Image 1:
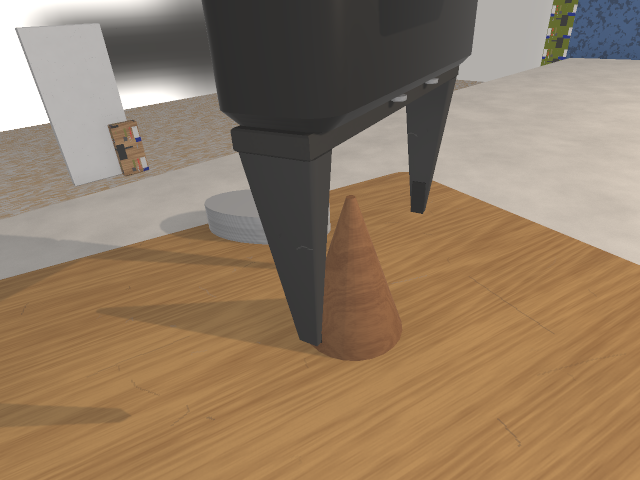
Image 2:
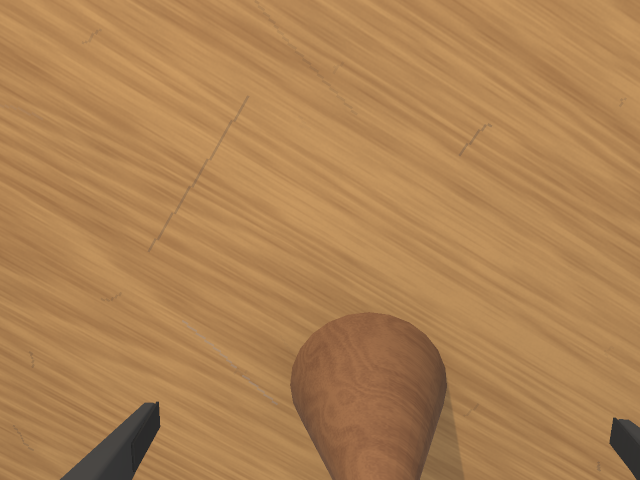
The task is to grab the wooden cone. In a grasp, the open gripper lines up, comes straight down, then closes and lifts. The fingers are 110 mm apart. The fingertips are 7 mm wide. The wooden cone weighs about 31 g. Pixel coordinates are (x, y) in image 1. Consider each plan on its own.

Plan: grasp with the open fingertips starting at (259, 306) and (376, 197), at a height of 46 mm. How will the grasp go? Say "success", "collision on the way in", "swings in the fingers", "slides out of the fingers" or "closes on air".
slides out of the fingers

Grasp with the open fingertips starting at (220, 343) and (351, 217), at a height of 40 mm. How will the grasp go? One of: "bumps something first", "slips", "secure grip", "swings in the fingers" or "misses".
misses

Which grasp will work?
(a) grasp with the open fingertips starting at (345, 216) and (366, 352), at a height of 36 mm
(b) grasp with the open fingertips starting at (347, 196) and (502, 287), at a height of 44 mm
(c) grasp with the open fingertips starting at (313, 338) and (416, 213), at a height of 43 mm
(a)

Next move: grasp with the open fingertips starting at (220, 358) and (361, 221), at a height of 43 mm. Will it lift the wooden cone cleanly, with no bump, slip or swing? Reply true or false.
false

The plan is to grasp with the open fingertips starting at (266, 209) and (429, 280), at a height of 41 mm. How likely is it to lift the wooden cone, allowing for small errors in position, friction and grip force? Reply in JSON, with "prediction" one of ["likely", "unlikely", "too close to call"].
{"prediction": "too close to call"}
